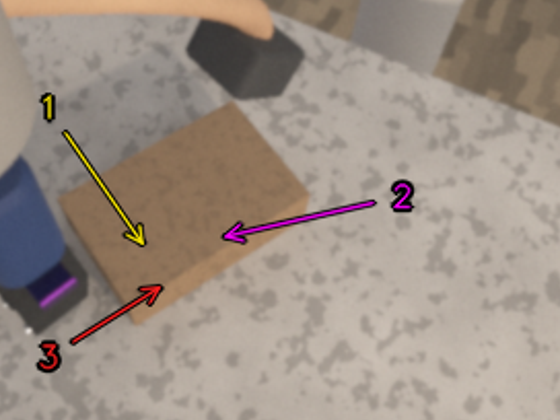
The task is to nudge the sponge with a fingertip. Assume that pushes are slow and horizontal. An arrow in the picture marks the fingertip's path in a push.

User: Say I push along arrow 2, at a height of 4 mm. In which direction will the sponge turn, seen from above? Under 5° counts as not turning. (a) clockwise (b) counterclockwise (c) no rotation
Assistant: a

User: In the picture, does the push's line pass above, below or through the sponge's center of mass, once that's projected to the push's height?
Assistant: Below it

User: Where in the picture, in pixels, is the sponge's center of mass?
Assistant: (185, 209)

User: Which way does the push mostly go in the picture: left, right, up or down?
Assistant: left

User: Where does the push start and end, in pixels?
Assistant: From (373, 202) to (225, 236)
